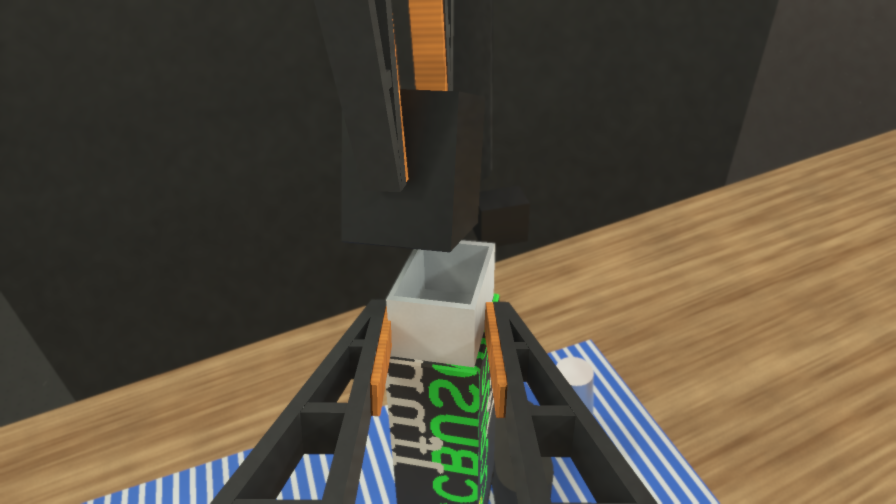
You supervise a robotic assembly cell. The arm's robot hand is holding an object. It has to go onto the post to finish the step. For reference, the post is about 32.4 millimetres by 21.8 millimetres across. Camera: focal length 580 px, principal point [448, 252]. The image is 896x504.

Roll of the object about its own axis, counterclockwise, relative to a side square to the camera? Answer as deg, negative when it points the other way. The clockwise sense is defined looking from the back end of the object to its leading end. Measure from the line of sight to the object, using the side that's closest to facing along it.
-15
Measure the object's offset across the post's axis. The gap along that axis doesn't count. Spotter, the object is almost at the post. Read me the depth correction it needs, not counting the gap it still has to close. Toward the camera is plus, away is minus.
+2.4 mm
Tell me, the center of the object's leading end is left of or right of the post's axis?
Left
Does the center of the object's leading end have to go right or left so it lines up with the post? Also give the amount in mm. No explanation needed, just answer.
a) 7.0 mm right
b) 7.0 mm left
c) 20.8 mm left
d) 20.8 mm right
a
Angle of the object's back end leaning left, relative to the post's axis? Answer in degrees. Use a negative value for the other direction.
-4
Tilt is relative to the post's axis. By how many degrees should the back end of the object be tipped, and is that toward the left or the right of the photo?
4°, toward the left.
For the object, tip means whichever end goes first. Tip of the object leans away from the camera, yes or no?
No
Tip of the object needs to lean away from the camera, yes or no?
Yes
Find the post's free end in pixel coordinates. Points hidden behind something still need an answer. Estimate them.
[444, 269]
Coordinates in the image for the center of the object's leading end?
[416, 232]
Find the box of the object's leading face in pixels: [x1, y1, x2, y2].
[341, 216, 477, 252]
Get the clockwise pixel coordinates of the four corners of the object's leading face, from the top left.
[341, 242], [390, 216], [477, 223], [450, 252]
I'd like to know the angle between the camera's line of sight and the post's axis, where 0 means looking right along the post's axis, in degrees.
58 degrees
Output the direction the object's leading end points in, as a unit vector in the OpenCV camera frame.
[-0.05, 0.97, 0.24]
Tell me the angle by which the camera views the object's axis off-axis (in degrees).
78 degrees
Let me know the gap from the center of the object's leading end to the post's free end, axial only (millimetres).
10.1 mm
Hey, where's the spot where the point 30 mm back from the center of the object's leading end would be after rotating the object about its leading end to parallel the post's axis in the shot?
[410, 117]
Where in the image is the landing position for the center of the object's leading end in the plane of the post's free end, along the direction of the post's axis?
[418, 265]
